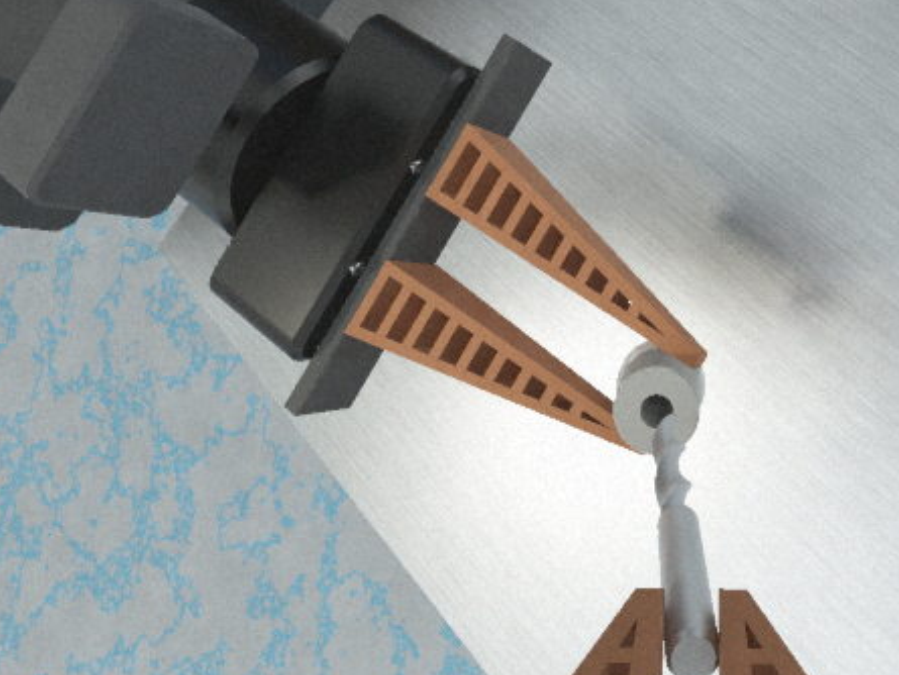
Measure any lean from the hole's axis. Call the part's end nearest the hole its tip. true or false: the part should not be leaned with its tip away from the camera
false

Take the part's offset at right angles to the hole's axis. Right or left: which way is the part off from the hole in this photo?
It's off to the right.

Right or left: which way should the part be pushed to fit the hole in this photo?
It should be pushed to the left.

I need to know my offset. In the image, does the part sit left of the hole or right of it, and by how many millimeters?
Right of it, 3.0 mm

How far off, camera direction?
1.8 mm too far from the camera.

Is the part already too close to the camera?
No

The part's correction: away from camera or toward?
Toward the camera.

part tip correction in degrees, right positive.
5
